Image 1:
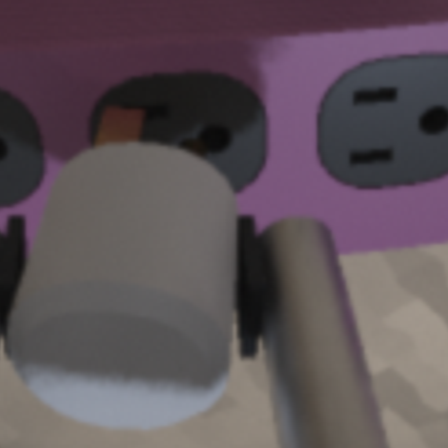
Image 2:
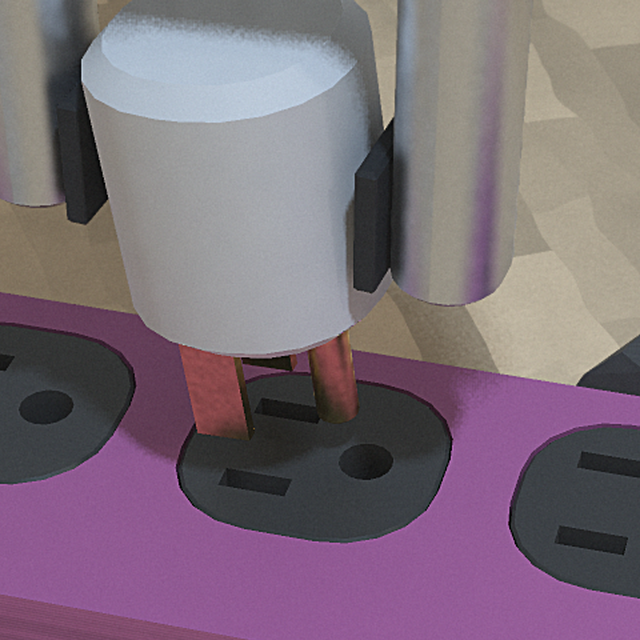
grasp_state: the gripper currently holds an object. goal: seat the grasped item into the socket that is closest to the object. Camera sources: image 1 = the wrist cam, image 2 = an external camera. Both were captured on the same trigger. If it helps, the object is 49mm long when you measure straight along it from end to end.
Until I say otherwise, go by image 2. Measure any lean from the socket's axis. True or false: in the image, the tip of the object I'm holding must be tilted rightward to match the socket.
False
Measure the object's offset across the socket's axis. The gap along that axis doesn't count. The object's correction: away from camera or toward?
Toward the camera.
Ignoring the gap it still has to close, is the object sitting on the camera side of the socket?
No
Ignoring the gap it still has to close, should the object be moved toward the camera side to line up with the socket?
Yes
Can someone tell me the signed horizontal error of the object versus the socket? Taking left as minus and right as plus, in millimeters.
-3 mm
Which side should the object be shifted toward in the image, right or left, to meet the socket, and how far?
Right, 3 mm
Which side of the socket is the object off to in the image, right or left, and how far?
Left, 3 mm
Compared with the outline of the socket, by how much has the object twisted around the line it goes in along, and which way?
Clockwise, 5°.
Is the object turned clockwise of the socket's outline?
Yes.
